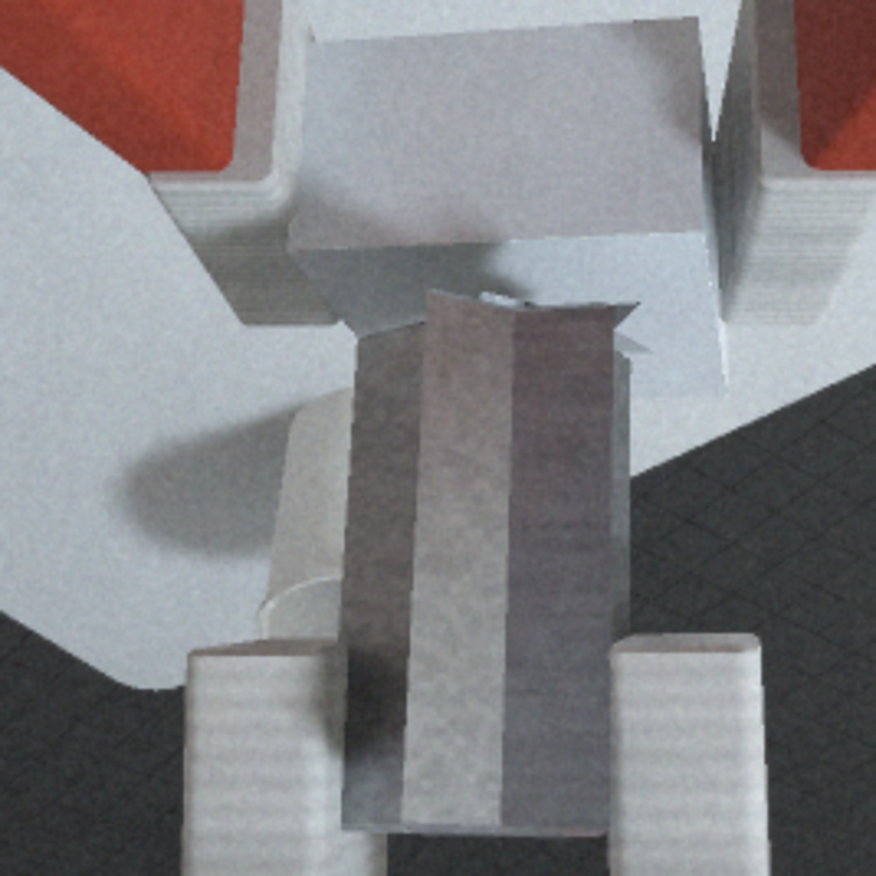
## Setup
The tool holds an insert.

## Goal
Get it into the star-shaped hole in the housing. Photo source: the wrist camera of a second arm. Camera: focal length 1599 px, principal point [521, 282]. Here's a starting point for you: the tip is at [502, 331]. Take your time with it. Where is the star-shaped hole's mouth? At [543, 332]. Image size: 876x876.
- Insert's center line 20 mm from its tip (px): [494, 593]
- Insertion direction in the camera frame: [0.02, -0.93, 0.36]
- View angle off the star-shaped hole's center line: 71 degrees
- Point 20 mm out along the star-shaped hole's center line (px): [540, 553]
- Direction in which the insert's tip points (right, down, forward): [0.02, -0.94, 0.34]
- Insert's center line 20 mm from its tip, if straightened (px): [496, 592]
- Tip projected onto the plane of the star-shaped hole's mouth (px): [504, 248]
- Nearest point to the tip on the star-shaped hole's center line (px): [542, 405]
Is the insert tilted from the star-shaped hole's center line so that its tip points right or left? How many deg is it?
0 degrees
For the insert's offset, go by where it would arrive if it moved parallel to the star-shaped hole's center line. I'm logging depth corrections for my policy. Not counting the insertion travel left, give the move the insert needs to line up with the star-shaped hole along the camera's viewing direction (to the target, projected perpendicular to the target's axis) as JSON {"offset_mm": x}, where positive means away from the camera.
{"offset_mm": 20}
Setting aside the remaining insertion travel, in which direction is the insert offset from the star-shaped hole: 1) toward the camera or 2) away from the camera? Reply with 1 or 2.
1
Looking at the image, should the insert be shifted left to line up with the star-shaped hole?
No
